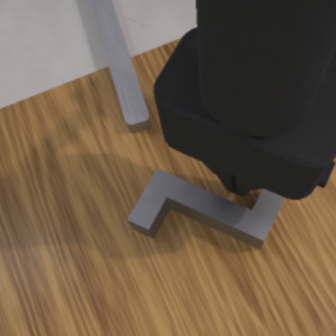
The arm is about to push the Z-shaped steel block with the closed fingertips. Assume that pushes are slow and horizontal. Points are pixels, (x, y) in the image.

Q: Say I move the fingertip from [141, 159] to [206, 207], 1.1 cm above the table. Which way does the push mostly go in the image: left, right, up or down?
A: right

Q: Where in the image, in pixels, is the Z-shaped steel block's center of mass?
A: [209, 209]

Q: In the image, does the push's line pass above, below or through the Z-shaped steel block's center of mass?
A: Through it

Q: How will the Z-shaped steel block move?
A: It slides along with almost no turn.
